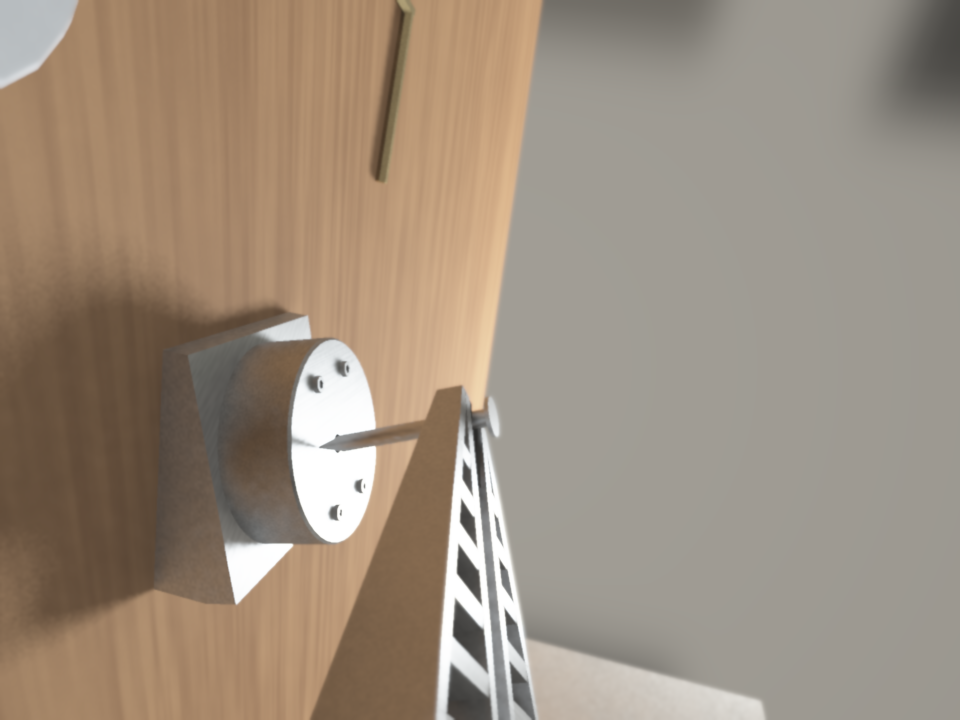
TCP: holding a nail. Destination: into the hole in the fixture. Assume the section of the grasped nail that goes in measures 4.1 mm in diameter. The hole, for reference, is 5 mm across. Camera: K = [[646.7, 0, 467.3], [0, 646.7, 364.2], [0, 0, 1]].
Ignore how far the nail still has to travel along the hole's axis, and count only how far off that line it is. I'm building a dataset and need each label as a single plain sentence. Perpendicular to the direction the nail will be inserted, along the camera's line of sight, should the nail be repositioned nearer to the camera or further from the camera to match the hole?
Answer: It should be repositioned further from the camera.
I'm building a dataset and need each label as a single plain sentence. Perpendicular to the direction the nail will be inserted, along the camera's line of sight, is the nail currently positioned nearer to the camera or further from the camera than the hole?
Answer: It is positioned nearer to the camera.
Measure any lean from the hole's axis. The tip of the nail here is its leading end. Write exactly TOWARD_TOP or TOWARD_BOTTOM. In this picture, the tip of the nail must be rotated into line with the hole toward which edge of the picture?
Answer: TOWARD_TOP
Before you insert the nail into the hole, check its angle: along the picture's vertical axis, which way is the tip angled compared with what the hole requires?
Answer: Down
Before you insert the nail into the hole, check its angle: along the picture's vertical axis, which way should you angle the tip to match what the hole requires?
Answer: Up
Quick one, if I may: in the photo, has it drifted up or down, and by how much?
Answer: Down, 0.7 mm
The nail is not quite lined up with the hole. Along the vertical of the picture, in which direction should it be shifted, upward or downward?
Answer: Upward
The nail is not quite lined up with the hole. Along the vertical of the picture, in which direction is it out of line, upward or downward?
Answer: Downward
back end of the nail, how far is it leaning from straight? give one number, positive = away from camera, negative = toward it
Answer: -2°
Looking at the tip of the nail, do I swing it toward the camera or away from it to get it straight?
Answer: Toward
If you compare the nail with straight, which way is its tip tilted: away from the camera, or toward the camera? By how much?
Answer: Away from the camera, 2 degrees
